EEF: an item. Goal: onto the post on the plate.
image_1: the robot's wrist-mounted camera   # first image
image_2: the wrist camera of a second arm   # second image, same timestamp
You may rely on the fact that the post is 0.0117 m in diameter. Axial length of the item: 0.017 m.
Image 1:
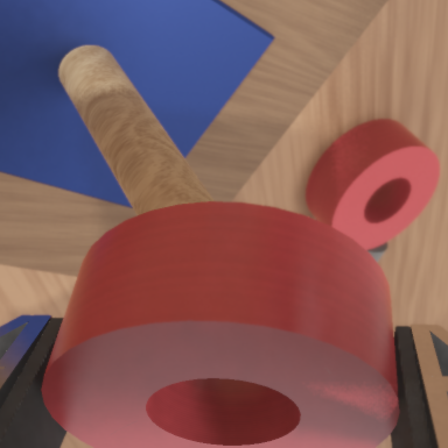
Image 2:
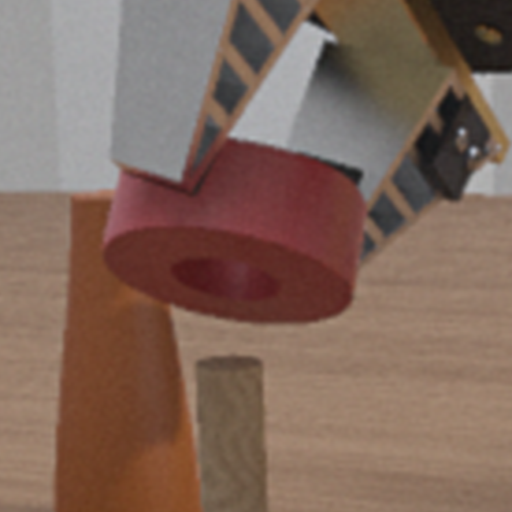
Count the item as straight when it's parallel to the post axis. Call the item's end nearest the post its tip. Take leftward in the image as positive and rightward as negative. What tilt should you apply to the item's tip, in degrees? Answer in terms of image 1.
32°
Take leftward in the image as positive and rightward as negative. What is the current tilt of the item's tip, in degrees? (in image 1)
-32°
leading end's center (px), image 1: (237, 301)
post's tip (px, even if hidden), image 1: (193, 237)
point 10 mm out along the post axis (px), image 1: (221, 280)
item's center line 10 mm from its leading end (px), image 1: (229, 366)
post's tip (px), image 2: (228, 362)
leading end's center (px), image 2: (225, 279)
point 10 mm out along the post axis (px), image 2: (226, 306)
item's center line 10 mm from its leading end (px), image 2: (235, 226)
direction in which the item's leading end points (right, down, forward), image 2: [-0.22, 0.90, -0.39]
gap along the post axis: 14.7 mm
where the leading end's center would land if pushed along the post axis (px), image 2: (229, 363)
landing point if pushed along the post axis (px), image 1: (195, 235)
